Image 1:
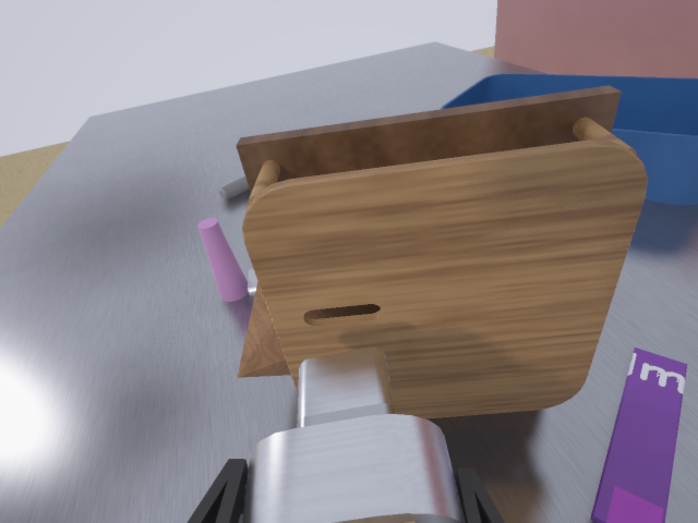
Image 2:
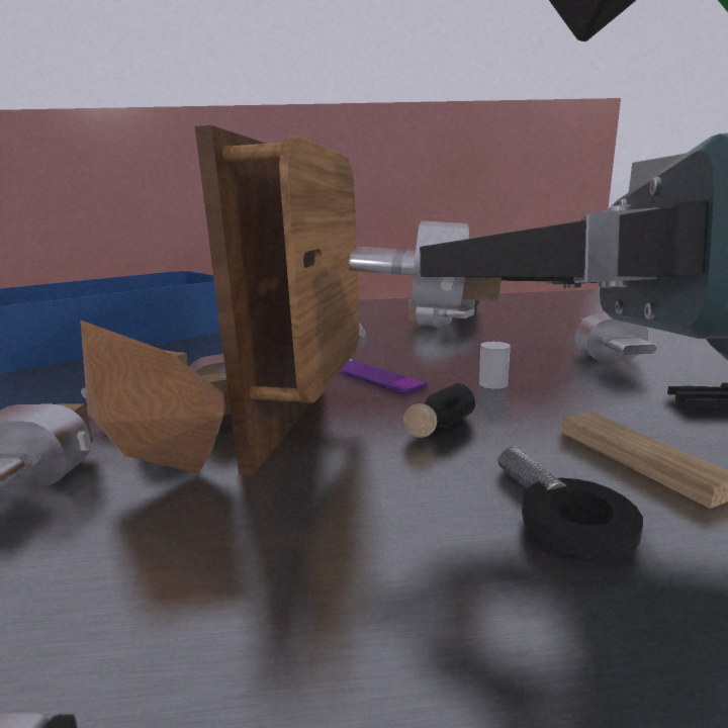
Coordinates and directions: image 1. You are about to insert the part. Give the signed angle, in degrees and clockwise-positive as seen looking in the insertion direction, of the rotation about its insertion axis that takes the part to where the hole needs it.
+5°
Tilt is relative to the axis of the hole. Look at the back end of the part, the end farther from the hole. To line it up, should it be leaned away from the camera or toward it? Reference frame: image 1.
Toward it
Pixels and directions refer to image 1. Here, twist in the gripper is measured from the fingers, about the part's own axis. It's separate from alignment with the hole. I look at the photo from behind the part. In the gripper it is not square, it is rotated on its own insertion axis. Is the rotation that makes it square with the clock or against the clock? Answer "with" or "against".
with
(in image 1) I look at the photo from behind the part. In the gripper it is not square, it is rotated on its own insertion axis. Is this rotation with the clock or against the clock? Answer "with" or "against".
against
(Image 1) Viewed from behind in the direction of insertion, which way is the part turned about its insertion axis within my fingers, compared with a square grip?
Anticlockwise
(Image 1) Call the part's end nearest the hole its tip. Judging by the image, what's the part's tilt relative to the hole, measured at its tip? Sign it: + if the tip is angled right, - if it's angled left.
-4°
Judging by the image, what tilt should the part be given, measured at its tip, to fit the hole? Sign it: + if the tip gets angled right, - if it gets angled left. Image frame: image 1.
4°
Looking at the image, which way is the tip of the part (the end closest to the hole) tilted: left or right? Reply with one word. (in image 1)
left
